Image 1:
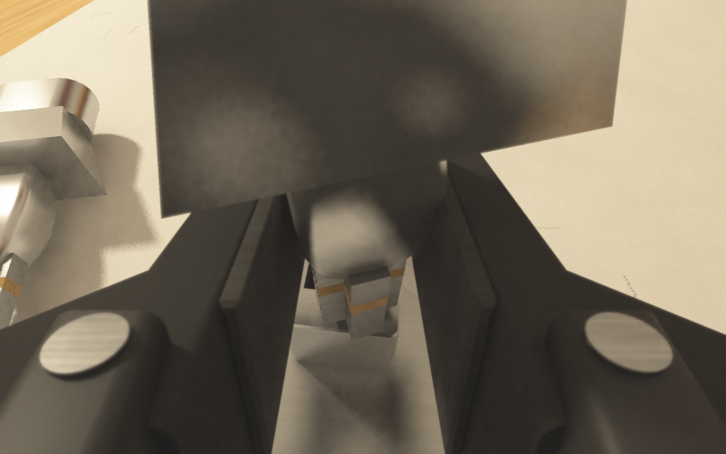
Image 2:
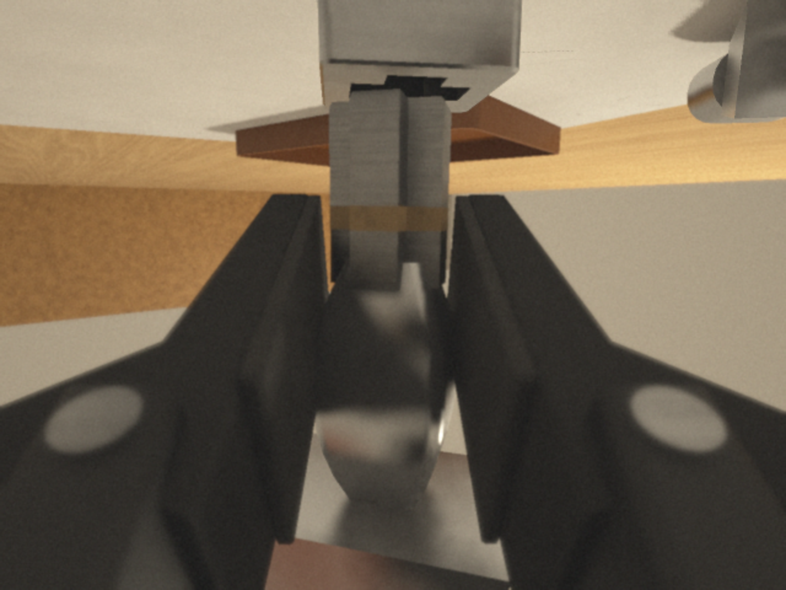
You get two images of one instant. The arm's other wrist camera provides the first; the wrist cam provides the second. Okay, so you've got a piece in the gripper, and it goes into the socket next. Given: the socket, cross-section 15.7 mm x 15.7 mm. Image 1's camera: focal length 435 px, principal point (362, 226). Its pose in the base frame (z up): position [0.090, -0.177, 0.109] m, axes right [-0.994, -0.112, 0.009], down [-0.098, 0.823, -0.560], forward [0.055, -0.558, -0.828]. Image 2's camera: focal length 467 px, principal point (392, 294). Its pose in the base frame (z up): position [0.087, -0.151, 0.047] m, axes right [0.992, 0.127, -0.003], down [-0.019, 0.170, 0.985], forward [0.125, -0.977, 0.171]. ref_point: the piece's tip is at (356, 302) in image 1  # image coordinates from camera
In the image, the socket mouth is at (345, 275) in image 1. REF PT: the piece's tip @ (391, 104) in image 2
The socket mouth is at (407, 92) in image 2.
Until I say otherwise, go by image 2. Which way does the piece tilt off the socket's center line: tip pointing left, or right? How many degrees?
right, 0.6°
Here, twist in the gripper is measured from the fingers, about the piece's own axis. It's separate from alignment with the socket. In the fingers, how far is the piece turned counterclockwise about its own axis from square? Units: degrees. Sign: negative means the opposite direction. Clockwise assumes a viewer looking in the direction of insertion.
15.5
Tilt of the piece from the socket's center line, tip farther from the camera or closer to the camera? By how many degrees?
farther, 0.2°
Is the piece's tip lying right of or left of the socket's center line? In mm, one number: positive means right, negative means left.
-2.1
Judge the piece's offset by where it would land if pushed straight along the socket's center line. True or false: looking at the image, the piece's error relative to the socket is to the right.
False
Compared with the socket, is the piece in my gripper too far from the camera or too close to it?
It's too close to the camera.
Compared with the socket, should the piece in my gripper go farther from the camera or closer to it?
It should go farther from the camera.
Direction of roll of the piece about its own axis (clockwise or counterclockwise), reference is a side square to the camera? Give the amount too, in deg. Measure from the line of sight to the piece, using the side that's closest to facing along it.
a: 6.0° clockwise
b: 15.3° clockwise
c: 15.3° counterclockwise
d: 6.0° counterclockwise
c
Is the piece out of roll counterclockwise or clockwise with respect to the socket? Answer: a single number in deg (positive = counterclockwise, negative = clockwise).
22.2
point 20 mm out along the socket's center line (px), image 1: (342, 218)
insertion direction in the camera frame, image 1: [-0.01, 0.56, 0.83]
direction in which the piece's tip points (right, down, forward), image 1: [-0.02, 0.56, 0.83]
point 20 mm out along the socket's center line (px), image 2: (406, 241)
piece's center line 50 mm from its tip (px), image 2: (386, 482)
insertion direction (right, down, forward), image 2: [0.00, -0.99, -0.17]
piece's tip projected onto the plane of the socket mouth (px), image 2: (391, 77)
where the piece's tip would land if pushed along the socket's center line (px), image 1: (356, 308)
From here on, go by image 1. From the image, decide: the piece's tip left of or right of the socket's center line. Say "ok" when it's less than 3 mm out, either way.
ok
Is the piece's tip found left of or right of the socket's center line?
right
